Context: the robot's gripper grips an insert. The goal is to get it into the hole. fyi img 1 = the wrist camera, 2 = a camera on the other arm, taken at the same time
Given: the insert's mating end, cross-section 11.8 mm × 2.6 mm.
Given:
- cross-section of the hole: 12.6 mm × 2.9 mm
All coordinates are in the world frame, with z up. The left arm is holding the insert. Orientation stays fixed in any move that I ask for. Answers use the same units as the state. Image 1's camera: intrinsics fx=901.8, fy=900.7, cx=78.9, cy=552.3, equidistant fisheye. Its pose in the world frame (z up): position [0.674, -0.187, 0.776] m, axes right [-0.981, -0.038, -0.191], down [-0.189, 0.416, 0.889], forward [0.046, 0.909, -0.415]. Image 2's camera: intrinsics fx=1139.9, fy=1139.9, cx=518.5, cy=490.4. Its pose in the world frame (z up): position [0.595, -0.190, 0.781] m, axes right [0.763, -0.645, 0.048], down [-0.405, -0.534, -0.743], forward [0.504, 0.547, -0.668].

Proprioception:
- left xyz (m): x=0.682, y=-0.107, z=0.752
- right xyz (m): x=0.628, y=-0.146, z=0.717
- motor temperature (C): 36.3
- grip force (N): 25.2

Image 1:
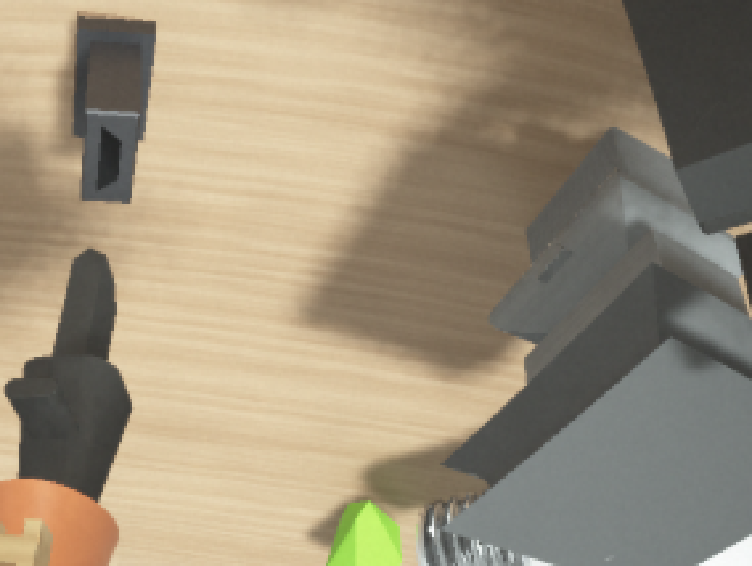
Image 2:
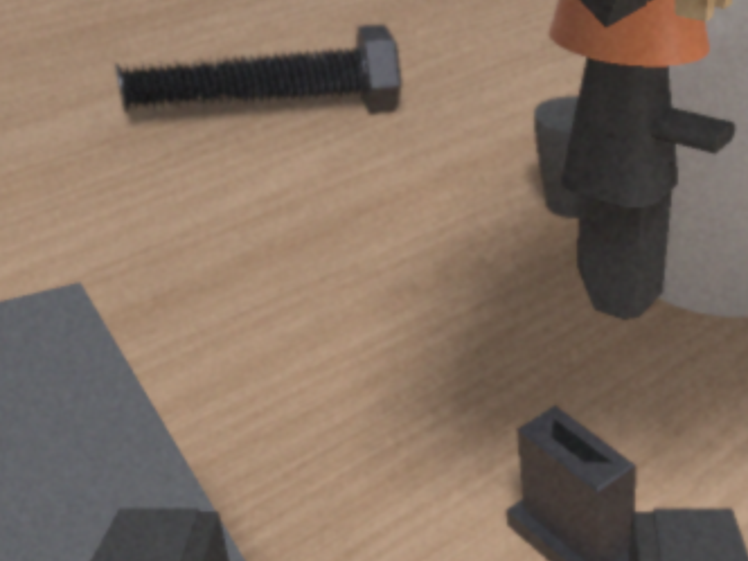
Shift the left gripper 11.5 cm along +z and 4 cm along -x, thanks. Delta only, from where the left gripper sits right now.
x=-0.040, y=0.000, z=0.115
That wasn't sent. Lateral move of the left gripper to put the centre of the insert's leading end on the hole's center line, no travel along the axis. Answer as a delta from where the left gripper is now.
x=0.000, y=0.007, z=0.000
